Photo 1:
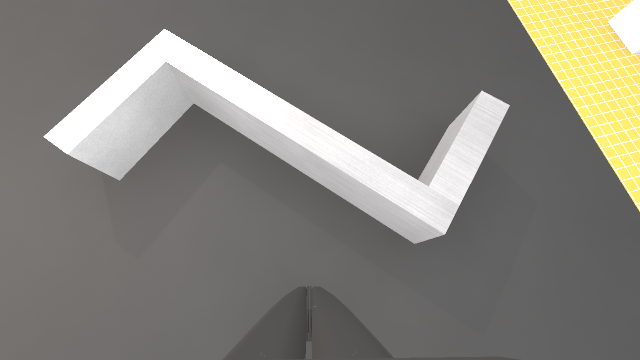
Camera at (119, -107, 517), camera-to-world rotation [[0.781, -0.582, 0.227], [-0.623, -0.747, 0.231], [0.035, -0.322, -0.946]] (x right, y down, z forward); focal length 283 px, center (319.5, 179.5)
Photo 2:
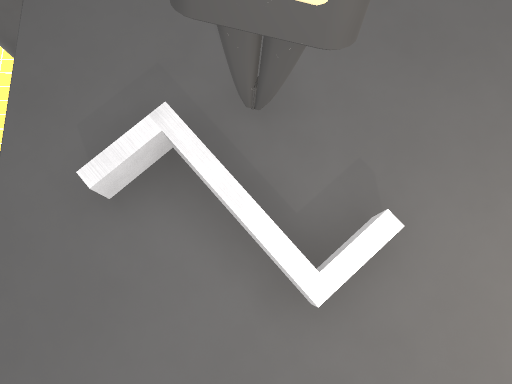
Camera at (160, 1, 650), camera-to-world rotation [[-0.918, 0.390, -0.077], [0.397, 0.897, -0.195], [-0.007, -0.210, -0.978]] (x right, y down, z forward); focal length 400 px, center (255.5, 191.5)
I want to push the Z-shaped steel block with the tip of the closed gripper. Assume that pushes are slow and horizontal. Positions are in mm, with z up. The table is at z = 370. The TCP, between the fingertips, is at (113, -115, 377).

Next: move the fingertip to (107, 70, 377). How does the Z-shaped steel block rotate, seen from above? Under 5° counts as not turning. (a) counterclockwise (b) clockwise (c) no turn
b
